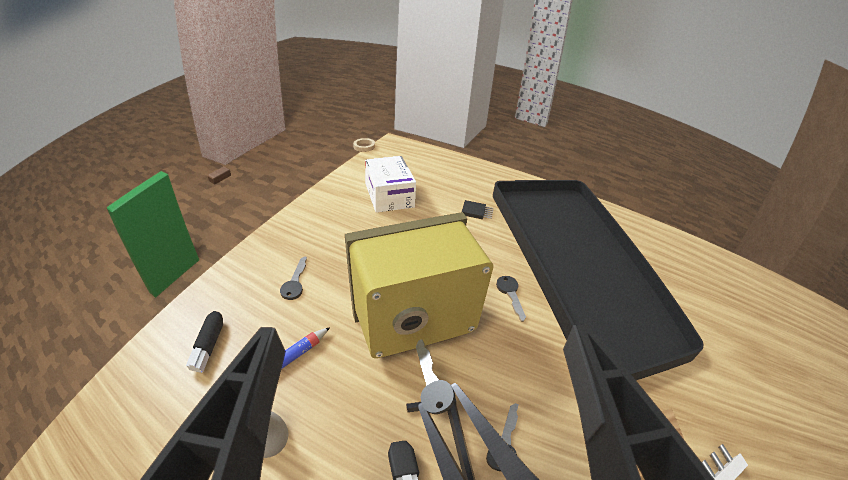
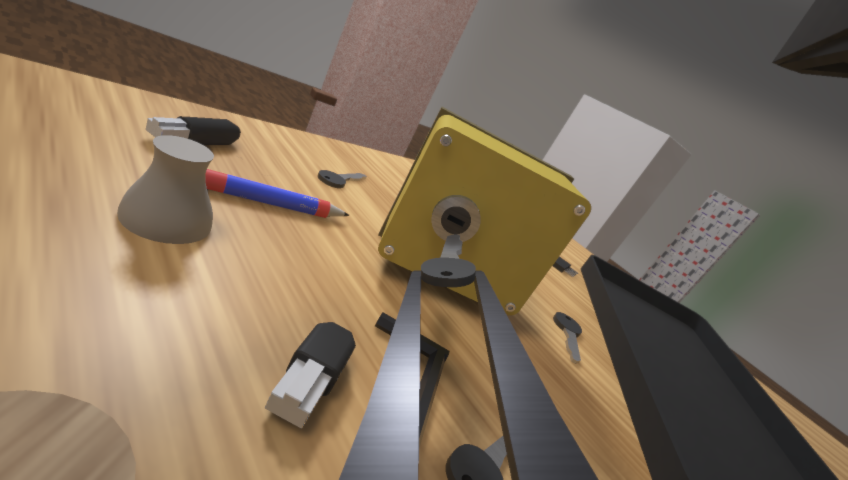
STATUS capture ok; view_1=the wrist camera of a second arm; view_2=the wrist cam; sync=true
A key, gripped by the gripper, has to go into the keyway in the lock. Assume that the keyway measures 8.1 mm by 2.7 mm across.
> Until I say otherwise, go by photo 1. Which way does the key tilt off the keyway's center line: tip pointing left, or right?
right
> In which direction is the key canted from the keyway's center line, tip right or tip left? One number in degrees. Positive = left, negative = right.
-6.3
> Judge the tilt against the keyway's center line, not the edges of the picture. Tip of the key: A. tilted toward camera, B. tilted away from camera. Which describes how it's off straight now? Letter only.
B
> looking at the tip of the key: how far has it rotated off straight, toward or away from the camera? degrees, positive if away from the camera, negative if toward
+4.9°
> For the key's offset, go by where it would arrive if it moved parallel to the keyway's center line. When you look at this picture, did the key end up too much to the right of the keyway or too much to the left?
right
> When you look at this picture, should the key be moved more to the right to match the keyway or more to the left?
left
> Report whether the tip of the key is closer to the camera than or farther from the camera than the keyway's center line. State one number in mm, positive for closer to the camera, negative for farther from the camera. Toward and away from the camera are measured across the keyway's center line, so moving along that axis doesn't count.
-2
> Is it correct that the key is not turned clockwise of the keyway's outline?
Yes
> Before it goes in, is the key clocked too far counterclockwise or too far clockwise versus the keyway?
counterclockwise
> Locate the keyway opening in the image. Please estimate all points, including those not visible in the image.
(411, 323)
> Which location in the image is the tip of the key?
(420, 340)
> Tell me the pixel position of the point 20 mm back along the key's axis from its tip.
(429, 368)
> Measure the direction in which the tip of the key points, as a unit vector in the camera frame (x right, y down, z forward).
[-0.24, -0.62, 0.75]
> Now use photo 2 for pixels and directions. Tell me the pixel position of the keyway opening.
(455, 220)
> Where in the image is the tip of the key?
(456, 236)
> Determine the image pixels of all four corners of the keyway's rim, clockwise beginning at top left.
(449, 214), (465, 221), (462, 226), (446, 219)
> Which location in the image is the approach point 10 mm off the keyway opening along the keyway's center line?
(456, 228)
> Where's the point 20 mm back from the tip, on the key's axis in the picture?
(452, 252)
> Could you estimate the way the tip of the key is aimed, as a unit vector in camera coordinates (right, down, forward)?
[0.15, -0.31, 0.94]
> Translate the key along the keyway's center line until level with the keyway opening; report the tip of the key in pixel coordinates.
(456, 225)
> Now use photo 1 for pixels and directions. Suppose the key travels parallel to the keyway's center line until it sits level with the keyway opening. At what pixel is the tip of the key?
(413, 324)
